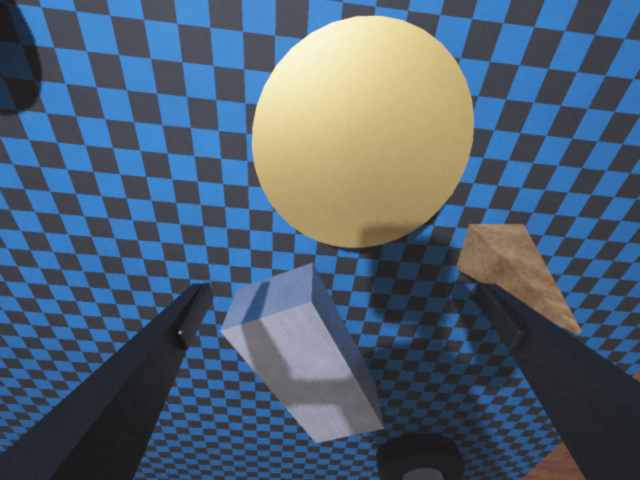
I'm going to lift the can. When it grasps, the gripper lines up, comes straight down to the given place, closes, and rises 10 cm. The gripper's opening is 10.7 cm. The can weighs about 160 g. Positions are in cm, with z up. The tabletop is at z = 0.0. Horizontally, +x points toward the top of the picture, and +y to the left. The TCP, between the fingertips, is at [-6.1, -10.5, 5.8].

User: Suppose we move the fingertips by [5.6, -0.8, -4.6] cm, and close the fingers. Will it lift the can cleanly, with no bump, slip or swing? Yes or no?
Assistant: Yes

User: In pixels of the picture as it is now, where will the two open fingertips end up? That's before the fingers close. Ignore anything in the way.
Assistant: [239, 127] and [475, 127]
